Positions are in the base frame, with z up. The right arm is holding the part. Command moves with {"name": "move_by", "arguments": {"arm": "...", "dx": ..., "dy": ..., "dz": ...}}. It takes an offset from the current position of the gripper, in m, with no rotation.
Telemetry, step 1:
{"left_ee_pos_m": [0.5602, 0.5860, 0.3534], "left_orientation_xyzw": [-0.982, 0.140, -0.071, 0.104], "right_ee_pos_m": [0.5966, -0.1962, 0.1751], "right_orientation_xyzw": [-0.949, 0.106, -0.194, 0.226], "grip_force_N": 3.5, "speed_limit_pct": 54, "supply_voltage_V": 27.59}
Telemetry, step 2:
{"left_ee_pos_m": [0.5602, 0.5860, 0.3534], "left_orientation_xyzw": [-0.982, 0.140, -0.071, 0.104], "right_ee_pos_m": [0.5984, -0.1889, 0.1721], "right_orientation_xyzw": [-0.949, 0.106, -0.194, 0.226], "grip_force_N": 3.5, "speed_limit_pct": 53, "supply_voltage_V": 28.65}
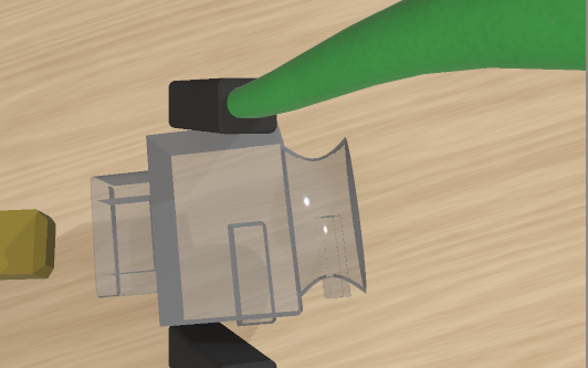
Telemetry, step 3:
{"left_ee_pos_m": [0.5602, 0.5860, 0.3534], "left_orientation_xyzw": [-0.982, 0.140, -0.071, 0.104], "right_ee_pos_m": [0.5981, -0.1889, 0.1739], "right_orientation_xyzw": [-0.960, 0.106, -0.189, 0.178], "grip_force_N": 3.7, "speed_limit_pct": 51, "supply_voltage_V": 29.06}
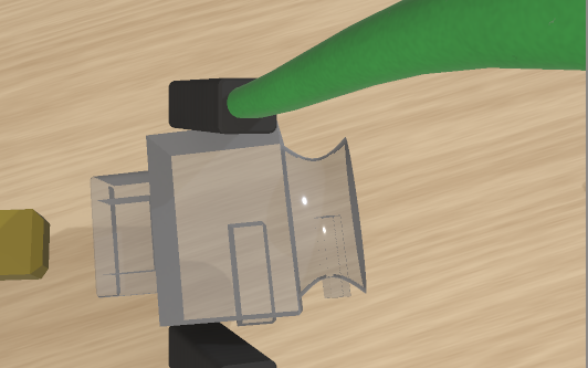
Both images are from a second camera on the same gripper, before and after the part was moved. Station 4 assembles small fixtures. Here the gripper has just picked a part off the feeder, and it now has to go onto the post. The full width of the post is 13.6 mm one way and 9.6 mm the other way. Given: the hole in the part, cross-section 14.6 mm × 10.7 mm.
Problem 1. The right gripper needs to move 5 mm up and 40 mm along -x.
{"name": "move_by", "arguments": {"arm": "right", "dx": -0.0400, "dy": 0.0000, "dz": 0.0050}}
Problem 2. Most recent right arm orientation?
[-0.960, 0.106, -0.189, 0.178]
